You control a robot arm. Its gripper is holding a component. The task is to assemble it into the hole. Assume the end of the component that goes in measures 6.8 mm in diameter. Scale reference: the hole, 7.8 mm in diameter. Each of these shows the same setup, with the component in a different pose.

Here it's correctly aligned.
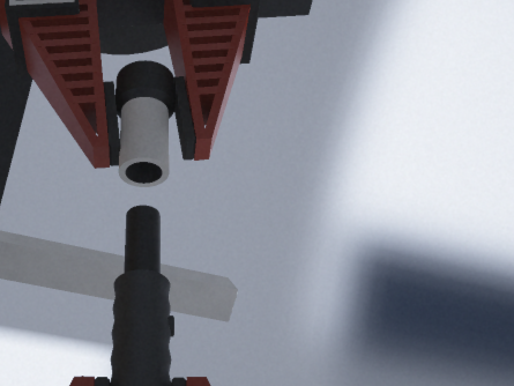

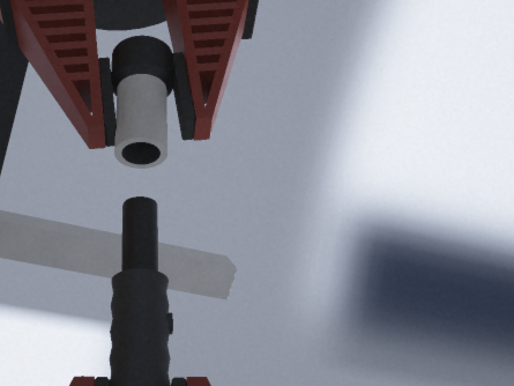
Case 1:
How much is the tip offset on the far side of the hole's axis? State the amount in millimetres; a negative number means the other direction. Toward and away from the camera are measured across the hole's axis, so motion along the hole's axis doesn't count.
3.6
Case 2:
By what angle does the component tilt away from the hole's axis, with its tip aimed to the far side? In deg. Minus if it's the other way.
-5
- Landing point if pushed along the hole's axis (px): (140, 163)
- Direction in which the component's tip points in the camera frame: [-0.01, -0.84, 0.54]

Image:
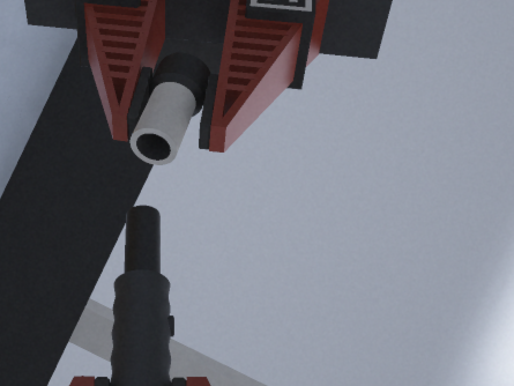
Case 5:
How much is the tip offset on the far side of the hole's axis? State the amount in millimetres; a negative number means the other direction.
1.7
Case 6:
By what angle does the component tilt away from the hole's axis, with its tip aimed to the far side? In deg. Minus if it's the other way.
-4
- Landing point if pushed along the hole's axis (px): (166, 158)
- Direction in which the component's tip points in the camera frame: [0.00, -0.77, 0.64]

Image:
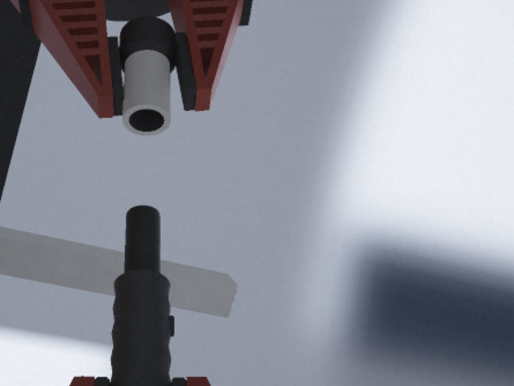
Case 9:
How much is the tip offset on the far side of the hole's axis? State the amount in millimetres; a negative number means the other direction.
2.3
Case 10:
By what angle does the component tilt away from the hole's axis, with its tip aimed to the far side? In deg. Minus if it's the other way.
0
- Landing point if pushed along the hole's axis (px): (144, 127)
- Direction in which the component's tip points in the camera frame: [0.00, -0.77, 0.64]

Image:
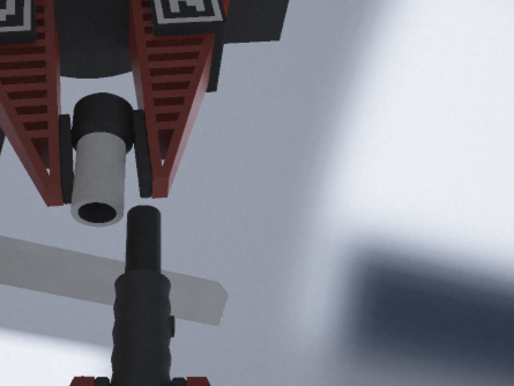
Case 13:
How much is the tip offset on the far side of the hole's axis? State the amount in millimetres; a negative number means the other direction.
-0.9
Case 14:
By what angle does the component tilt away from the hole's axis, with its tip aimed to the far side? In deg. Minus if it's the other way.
0
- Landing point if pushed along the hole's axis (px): (144, 212)
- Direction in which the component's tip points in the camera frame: [0.00, -0.77, 0.63]

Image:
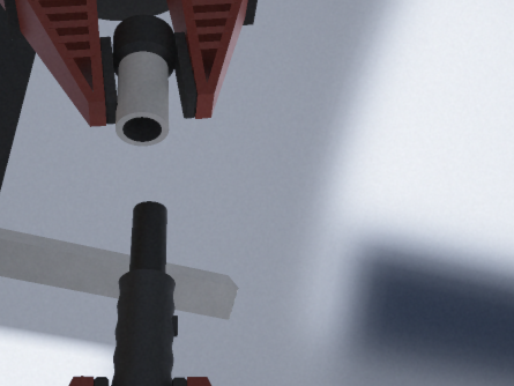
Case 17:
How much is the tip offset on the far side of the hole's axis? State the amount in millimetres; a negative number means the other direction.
10.1
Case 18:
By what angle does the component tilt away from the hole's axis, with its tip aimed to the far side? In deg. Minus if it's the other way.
-3
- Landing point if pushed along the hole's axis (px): (150, 160)
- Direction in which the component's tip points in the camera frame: [0.03, -0.80, 0.60]

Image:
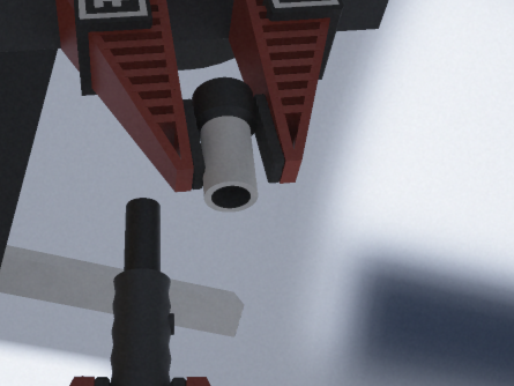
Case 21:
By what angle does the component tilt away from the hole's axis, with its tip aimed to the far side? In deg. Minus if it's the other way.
-7
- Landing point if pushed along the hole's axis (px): (143, 199)
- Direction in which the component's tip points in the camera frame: [0.00, -0.83, 0.56]

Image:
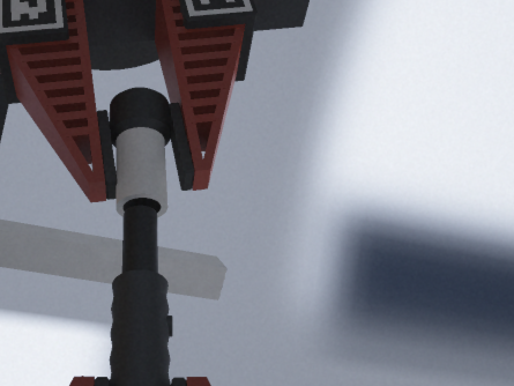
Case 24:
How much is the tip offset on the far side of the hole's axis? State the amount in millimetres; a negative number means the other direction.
-1.4
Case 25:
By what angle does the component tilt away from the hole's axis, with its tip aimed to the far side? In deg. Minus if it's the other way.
2
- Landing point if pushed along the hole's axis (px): (140, 204)
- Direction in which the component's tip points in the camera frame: [-0.01, -0.77, 0.64]
